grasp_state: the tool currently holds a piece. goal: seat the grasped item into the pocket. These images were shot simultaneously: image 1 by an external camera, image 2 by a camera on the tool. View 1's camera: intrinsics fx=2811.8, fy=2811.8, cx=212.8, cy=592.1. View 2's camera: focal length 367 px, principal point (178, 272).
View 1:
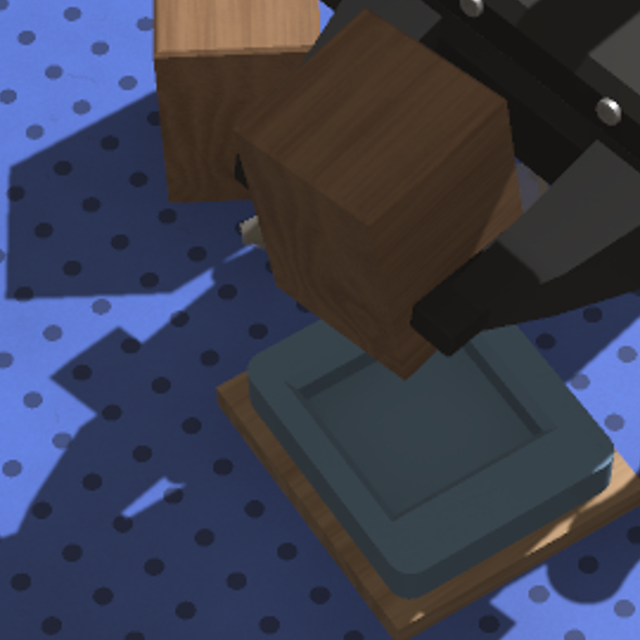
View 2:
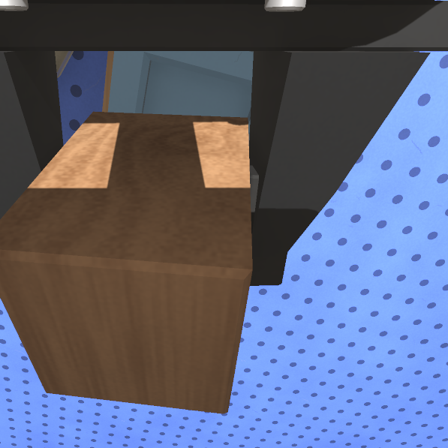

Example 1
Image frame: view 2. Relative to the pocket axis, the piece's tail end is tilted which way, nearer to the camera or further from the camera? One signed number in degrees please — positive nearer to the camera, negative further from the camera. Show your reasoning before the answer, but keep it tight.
If it were straight, the piece would be seen about 24° from end-on
It's seen about 30° from end-on
Its tail end leans 30 - 24 = 6° further from the camera, so its leading end points nearer to the camera
So: -6
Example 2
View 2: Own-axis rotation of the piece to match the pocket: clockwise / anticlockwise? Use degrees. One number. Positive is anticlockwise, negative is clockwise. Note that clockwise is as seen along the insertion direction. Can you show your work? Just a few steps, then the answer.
Across its leading end, its midline runs from (108, 179) to (236, 186)
Matched to the pocket, that would run from (107, 166) to (233, 199)
So it's rolled about 13° anticlockwise
So: -13
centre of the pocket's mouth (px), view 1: (420, 404)
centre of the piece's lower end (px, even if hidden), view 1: (402, 276)
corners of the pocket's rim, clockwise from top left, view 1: (298, 383), (444, 303), (543, 425), (394, 509)
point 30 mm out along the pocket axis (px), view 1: (421, 319)
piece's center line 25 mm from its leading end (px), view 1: (385, 197)
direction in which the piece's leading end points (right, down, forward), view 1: [0.18, 0.47, 0.86]
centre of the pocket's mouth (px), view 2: (191, 133)
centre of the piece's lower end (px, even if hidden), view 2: (171, 183)
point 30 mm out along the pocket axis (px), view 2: (190, 167)
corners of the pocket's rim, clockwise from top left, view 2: (149, 61), (260, 90), (226, 193), (132, 171)
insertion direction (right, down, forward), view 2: [0.04, -0.60, 0.80]
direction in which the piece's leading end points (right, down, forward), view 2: [0.13, -0.67, 0.73]
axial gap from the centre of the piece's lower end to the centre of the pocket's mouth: 39.8 mm
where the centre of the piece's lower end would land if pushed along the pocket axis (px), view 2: (177, 134)
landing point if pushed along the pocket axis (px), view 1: (401, 392)
